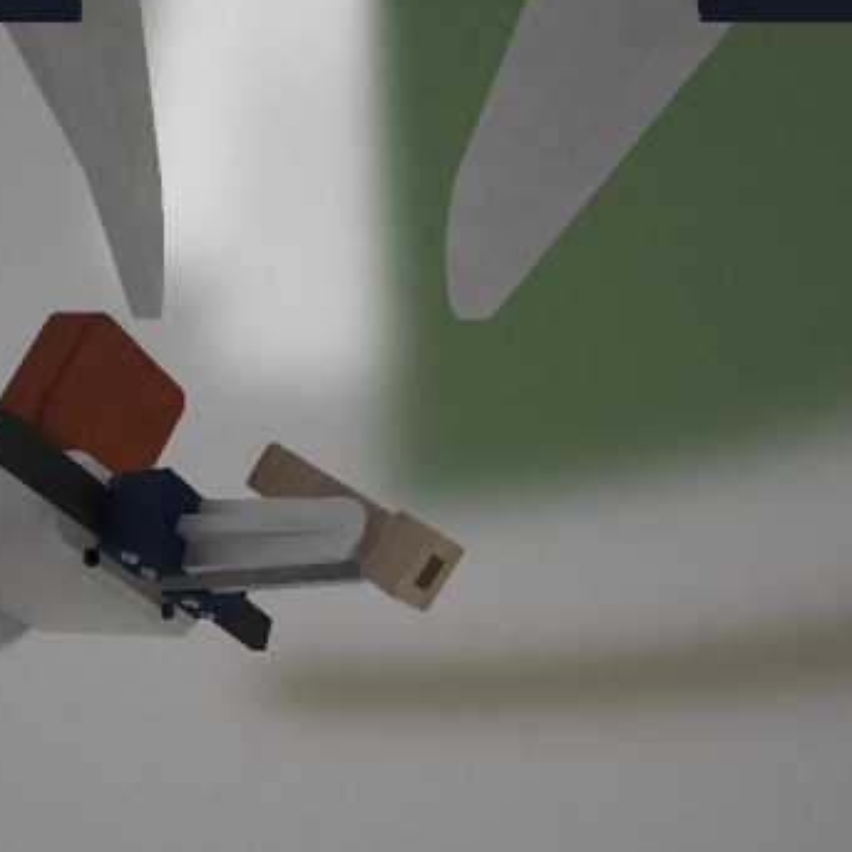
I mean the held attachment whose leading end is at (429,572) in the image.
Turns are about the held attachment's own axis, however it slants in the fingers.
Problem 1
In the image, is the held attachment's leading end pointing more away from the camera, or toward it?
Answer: toward
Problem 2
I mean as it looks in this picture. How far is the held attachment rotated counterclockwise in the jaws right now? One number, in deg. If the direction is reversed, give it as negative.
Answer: 11
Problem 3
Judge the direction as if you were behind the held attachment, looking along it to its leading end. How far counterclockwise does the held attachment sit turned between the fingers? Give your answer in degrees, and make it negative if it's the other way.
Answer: -11
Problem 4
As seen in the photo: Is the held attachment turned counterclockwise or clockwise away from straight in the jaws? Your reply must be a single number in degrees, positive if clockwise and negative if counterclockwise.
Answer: -11
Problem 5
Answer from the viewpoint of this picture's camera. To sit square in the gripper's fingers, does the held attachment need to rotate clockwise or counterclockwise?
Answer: clockwise
